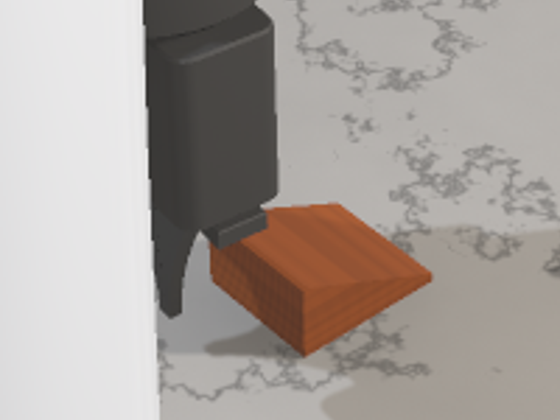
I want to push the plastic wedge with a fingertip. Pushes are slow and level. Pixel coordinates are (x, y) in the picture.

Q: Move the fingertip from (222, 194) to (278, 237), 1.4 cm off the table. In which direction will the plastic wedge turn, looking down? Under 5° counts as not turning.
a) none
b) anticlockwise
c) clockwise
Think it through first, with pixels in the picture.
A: In the picture, it goes mostly right.
The center of mass is at (304, 268). Projected to the push's height, it's at (304, 257).
The push's line passes through the center of mass.
Pushing right, through the center of mass, slides it with almost no turn.
Answer: a
